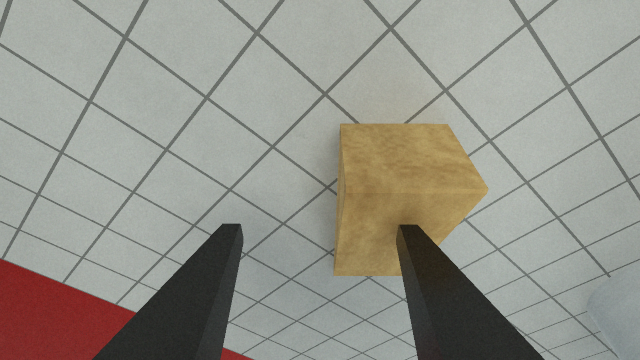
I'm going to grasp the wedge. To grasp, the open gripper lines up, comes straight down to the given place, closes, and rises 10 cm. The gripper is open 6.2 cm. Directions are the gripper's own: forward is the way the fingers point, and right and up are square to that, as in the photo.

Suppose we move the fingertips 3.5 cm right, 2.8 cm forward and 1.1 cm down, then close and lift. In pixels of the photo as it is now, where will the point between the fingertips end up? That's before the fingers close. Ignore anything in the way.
(391, 205)

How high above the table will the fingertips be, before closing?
0.7 cm

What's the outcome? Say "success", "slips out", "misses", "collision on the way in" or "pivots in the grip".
success
